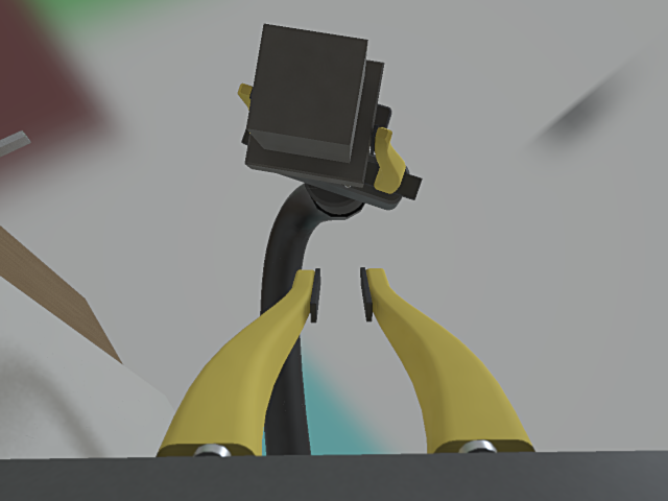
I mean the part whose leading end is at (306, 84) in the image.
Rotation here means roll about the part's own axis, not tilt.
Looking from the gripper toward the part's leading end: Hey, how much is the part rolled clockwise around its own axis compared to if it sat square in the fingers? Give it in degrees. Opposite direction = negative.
9
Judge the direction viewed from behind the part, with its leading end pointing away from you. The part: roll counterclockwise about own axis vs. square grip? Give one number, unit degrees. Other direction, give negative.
-9
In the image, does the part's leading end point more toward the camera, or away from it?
Toward
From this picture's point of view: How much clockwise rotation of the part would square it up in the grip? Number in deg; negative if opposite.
9
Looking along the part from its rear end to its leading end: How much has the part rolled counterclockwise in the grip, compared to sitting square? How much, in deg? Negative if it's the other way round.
-9
